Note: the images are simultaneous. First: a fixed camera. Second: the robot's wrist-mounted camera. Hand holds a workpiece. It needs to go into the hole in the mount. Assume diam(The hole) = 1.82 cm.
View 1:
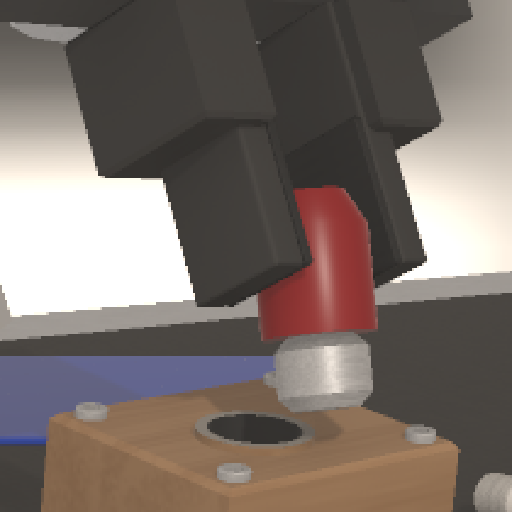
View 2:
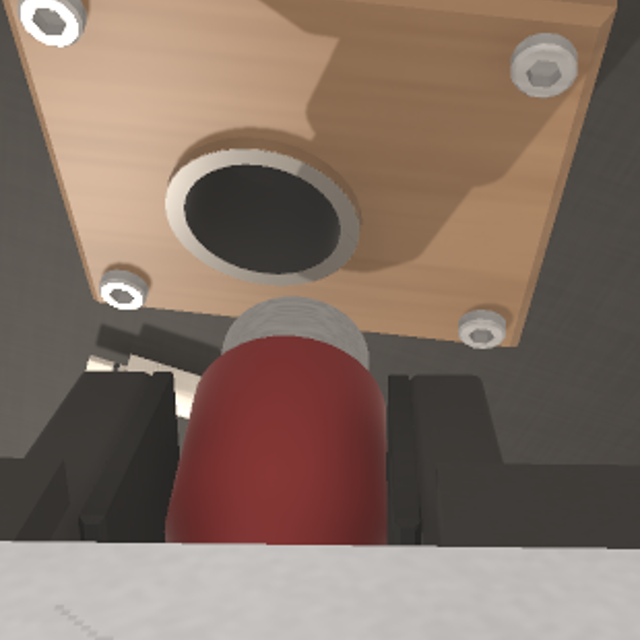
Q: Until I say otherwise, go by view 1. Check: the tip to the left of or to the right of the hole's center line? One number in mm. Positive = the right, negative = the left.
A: 13.0
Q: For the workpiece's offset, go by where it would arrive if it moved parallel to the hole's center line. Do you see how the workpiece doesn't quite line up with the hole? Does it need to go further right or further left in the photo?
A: It needs to go further left.
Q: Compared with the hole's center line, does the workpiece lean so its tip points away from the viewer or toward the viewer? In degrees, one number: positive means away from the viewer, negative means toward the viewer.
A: -18
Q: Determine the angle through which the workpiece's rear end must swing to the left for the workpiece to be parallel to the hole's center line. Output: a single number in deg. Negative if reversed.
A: -11
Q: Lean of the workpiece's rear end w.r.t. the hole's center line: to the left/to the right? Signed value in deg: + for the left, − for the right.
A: 11
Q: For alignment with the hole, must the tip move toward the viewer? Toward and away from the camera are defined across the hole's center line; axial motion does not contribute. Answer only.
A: No
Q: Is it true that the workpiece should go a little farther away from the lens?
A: Yes
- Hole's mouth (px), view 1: (255, 429)
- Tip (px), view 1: (327, 409)
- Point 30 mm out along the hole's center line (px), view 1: (269, 276)
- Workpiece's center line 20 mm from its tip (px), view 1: (317, 303)
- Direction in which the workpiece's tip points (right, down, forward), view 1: [0.11, 0.99, -0.10]
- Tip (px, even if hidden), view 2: (297, 347)
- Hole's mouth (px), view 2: (262, 222)
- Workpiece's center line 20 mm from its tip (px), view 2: (286, 450)
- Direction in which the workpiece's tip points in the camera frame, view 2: [0.01, -0.64, 0.77]
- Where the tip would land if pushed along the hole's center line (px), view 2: (304, 302)
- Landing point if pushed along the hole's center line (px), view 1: (323, 445)
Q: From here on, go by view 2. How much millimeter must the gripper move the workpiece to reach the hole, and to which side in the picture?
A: 6.7 mm to the left
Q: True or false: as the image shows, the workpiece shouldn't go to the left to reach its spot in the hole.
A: False
